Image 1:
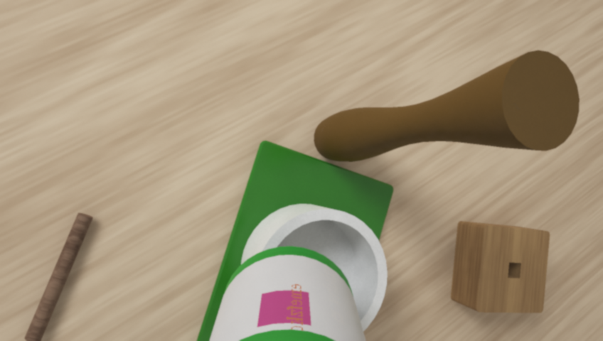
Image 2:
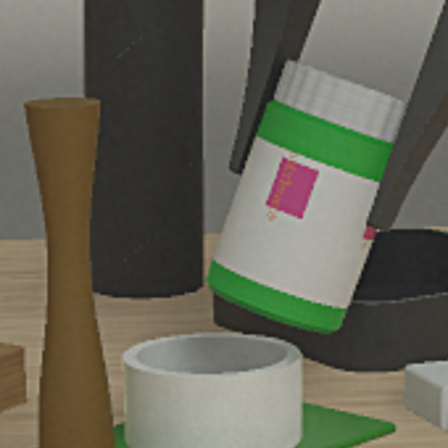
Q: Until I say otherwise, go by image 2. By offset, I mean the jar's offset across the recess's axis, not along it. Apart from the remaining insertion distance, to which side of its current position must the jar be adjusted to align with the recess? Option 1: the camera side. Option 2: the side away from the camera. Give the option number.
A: 2
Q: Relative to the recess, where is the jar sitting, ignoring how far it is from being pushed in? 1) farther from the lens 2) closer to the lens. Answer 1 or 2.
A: 2
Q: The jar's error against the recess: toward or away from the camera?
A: Toward
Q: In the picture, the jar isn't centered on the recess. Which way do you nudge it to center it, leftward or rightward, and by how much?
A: Leftward, 18 mm
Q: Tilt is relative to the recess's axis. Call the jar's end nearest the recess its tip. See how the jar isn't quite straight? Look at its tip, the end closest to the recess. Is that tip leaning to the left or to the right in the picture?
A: Left
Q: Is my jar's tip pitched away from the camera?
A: No.
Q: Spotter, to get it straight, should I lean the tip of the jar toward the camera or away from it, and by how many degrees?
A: Away from the camera, 5°
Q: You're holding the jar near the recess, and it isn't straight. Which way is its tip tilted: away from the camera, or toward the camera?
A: toward
